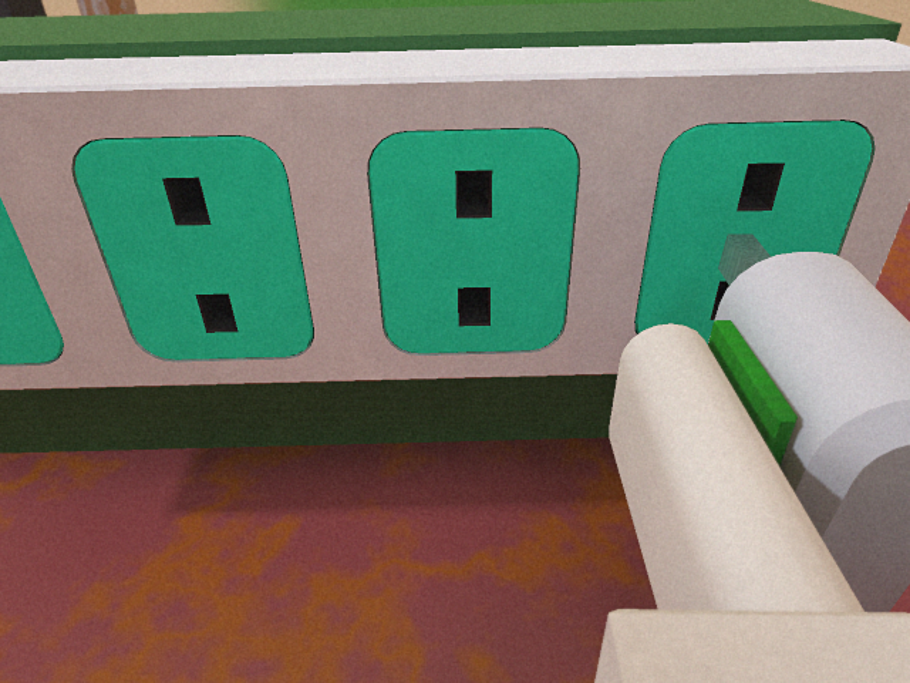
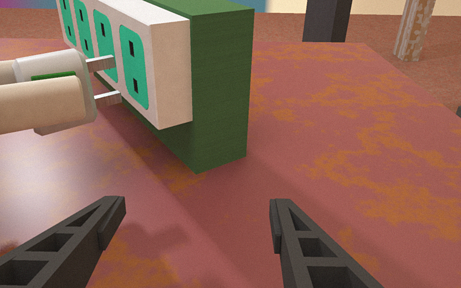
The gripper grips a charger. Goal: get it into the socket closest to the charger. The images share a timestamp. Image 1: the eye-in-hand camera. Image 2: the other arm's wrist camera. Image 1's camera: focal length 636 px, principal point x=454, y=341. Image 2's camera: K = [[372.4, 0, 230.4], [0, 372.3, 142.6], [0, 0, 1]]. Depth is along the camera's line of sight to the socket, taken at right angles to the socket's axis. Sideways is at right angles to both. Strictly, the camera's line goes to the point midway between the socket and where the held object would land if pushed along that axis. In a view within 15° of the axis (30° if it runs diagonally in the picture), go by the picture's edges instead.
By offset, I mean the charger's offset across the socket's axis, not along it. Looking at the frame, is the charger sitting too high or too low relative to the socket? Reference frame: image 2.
Too low
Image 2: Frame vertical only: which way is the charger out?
Toward the bottom
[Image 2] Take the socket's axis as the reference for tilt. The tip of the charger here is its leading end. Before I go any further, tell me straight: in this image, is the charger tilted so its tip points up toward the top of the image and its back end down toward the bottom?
Yes
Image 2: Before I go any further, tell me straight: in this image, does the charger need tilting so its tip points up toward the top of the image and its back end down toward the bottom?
No
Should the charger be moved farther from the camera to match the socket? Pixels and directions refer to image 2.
No
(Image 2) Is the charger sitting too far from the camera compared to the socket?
Yes
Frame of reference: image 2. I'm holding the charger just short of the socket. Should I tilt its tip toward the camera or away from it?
Away from the camera.
